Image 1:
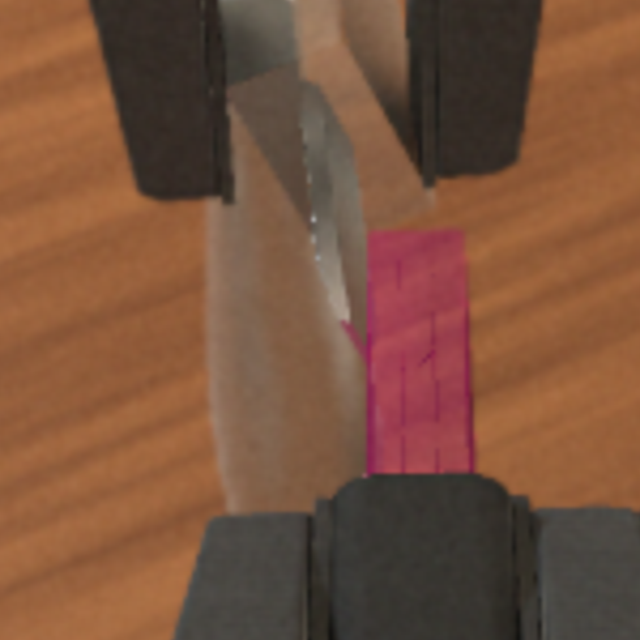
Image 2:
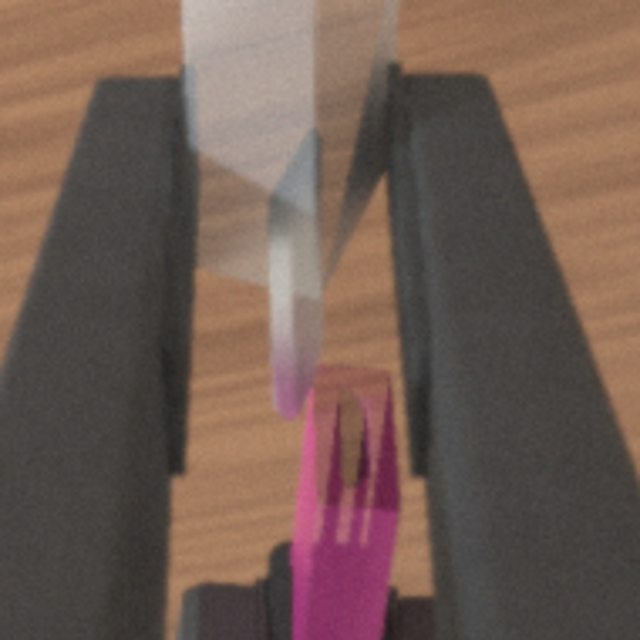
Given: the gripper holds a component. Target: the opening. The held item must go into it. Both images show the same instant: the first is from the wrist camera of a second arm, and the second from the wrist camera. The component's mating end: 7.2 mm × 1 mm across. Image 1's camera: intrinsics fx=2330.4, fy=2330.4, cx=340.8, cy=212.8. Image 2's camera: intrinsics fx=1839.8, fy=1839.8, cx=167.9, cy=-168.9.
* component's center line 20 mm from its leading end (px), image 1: (326,104)
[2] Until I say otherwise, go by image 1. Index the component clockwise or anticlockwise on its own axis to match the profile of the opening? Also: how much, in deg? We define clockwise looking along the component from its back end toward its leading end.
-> 21° anticlockwise
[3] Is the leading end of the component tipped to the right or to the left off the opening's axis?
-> right
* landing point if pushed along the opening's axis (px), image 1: (356,344)
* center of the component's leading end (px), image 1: (356,340)
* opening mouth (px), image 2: (355,434)
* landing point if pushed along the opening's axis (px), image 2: (301,402)
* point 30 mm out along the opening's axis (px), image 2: (408,28)
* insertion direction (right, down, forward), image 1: [-0.01, 0.65, -0.76]
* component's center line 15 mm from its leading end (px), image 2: (299,212)
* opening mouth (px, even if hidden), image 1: (417,310)
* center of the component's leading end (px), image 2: (302,399)
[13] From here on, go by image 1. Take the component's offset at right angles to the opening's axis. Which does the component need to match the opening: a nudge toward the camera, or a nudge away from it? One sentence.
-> It needs a nudge toward the camera.
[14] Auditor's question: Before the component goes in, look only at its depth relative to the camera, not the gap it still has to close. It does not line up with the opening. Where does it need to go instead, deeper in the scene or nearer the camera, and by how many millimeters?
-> Nearer the camera, 2.3 mm
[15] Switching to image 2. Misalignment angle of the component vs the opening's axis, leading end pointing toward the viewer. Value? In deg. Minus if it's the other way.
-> -1
